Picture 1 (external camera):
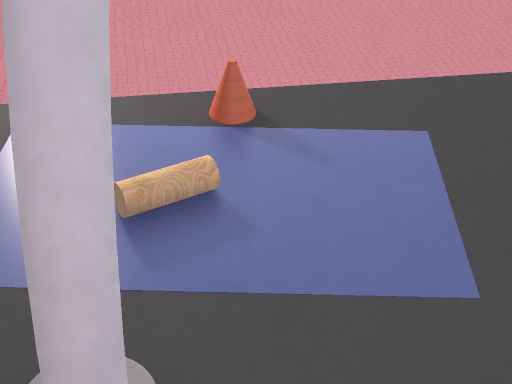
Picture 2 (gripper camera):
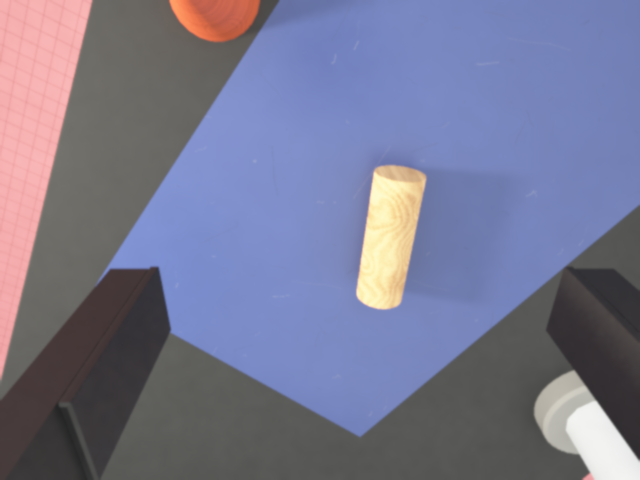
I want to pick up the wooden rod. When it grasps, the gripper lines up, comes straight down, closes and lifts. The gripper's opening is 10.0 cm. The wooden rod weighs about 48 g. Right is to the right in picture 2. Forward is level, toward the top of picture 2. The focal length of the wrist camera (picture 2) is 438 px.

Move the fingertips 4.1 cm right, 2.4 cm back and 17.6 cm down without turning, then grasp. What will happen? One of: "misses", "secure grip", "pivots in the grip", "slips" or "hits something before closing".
secure grip
